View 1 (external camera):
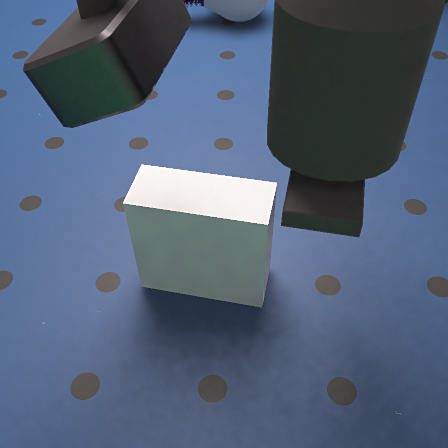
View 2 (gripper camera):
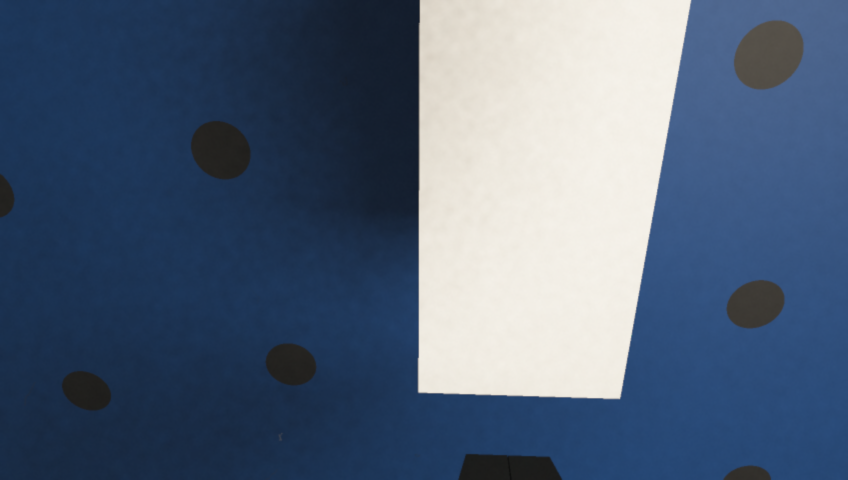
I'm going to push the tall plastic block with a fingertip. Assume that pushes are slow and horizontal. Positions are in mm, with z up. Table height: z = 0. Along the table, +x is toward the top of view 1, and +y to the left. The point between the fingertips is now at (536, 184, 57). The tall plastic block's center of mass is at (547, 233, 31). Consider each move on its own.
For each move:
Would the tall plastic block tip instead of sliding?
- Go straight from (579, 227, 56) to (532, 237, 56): Yes.
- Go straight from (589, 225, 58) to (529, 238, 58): Yes.
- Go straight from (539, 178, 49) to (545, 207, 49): No.
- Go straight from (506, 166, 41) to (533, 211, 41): No.
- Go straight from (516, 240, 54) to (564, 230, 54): Yes.
